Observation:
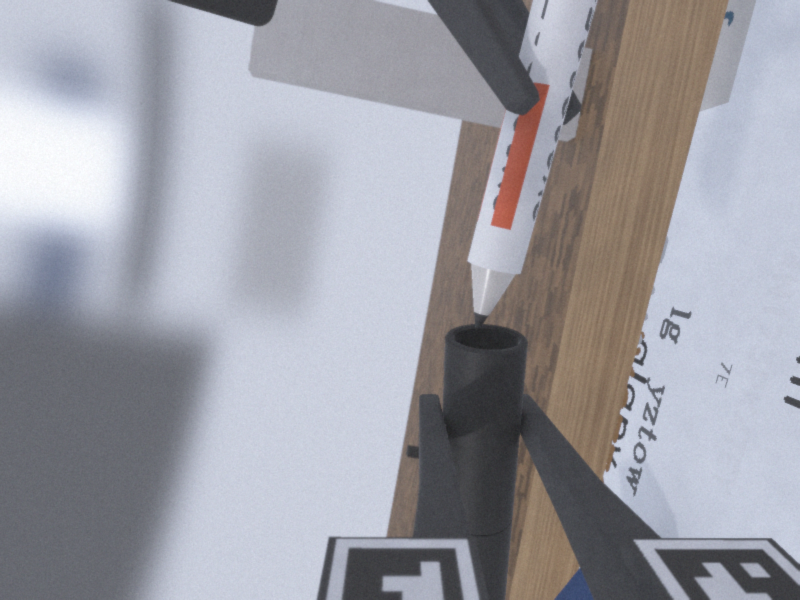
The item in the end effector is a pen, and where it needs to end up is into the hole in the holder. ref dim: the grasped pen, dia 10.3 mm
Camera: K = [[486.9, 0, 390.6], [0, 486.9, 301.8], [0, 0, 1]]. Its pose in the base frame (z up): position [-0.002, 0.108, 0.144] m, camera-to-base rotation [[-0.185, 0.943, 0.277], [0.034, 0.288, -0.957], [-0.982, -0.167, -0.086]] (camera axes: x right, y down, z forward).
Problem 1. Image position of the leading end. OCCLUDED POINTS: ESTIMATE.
(477, 327)
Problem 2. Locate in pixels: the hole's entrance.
(486, 336)
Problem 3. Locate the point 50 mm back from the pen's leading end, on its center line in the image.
(549, 57)
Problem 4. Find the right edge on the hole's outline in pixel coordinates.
(518, 338)
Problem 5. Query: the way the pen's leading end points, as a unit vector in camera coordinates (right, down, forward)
[-0.20, 0.95, 0.25]
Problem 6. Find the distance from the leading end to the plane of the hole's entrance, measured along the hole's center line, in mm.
1.7 mm
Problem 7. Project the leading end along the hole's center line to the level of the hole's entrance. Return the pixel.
(477, 335)
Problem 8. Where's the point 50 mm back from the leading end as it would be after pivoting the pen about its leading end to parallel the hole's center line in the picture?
(493, 48)
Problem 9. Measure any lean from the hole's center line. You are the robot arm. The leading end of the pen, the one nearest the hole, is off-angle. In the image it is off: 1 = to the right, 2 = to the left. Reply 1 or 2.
2
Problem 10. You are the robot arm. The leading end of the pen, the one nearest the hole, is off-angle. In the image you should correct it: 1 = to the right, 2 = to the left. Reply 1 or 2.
1
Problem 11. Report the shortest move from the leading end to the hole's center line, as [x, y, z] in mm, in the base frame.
[-0.3, 0.7, -1.6]
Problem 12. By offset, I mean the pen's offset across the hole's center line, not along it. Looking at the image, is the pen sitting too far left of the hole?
Yes
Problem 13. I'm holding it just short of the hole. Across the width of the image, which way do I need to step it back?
To the right.
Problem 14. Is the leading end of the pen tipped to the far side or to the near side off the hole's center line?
Near side
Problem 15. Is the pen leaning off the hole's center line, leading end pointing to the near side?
Yes
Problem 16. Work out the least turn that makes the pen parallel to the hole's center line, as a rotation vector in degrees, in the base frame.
[0, 12, -2]
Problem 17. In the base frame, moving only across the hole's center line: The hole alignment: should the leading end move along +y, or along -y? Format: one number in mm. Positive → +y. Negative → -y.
0.7
